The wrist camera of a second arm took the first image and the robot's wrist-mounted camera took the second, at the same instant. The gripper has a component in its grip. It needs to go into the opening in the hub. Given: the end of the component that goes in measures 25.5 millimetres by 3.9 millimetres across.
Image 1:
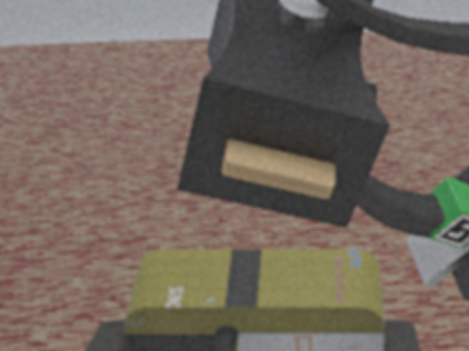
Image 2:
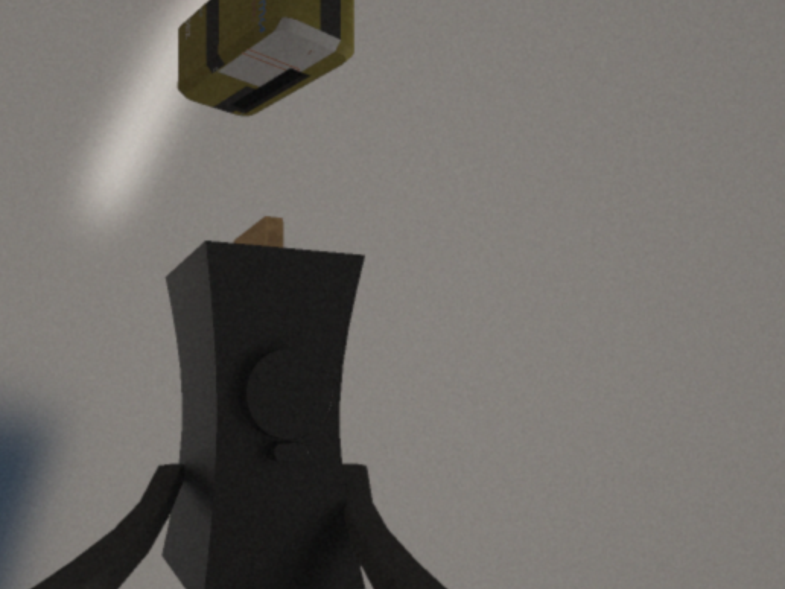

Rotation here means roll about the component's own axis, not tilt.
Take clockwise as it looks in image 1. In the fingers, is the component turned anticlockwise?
Yes
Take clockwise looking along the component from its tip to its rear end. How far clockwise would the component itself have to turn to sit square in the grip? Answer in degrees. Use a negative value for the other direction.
+22
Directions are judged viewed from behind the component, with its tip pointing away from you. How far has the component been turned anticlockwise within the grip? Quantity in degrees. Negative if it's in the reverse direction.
-22
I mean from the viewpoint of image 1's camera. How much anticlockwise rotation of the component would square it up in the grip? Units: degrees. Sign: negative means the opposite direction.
-22
